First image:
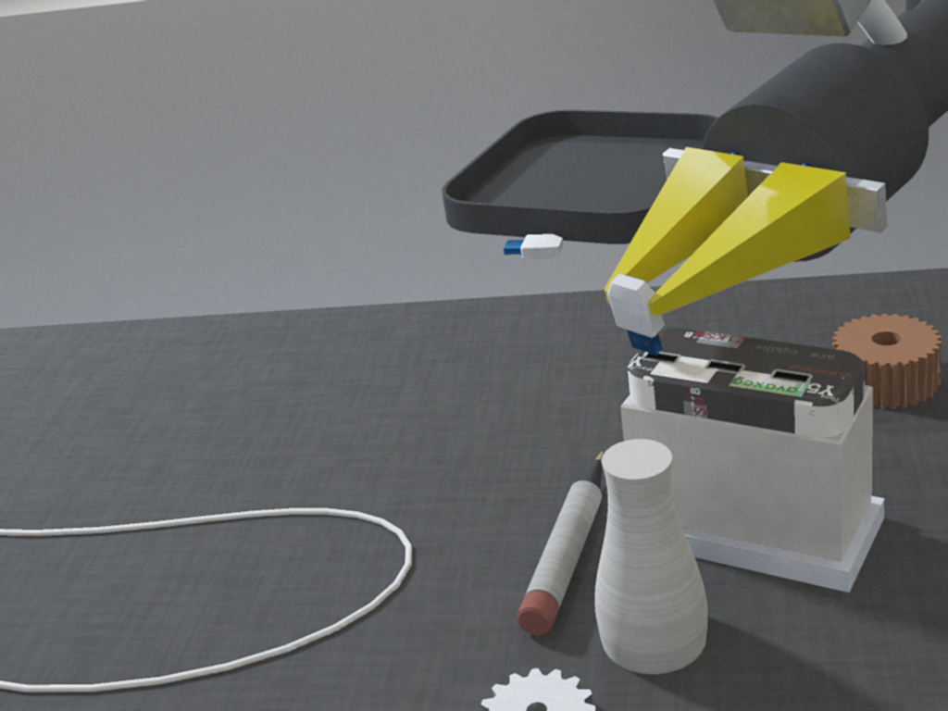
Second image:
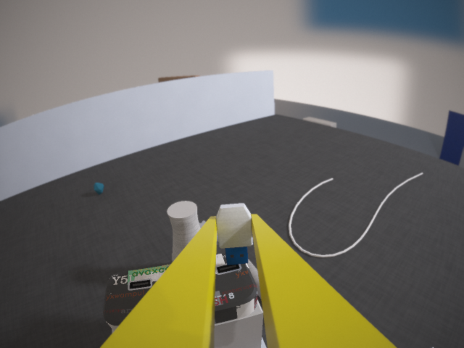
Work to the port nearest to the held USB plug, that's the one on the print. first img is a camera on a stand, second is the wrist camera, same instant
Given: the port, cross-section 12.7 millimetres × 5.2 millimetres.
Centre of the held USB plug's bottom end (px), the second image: [237, 262]
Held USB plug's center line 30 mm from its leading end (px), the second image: [233, 213]
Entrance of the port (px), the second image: [228, 267]

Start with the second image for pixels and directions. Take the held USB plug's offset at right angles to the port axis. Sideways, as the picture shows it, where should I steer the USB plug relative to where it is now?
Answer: Further left
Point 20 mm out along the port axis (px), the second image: [225, 242]

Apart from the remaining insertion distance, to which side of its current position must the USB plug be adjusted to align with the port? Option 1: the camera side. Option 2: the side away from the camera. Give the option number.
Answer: 1

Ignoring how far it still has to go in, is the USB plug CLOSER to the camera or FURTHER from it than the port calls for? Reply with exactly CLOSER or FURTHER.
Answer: FURTHER
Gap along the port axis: 3 mm

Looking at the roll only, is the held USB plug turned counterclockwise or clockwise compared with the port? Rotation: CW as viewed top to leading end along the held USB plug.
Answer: Clockwise
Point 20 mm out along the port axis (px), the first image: [657, 311]
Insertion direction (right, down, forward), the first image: [0.14, 0.86, 0.49]

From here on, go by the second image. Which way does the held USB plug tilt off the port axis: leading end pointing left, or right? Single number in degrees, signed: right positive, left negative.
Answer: 0.5
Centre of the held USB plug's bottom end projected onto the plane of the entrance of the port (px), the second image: [237, 265]
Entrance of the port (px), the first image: [661, 357]
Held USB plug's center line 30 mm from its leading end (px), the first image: [630, 290]
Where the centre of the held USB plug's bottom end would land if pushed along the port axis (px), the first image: [648, 354]
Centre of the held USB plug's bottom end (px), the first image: [647, 348]

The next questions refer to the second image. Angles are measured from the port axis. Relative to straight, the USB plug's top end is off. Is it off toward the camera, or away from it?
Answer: away

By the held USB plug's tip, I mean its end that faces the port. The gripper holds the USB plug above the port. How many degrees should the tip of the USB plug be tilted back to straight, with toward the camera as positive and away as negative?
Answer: -15.0°
